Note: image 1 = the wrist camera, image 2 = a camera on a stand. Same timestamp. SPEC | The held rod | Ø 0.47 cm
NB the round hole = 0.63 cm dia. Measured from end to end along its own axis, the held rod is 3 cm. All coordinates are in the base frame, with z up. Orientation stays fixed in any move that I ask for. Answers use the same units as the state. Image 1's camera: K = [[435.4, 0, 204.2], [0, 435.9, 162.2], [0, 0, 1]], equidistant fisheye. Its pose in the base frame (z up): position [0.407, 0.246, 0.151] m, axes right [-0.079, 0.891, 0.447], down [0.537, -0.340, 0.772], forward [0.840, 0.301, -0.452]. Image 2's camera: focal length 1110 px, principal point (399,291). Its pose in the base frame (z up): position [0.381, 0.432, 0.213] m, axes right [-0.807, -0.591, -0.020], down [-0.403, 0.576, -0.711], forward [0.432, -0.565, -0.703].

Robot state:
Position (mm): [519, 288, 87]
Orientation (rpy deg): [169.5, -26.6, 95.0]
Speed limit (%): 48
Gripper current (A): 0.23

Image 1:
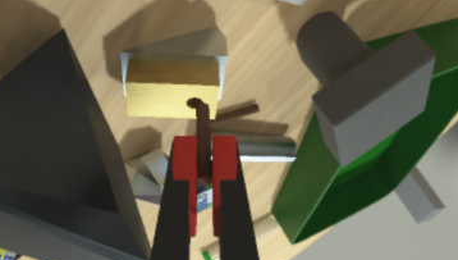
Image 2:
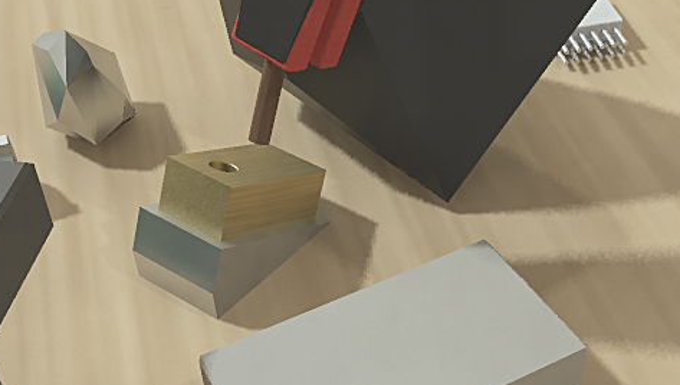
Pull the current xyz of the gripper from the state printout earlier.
[519, 288, 87]
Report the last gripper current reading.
0.23 A
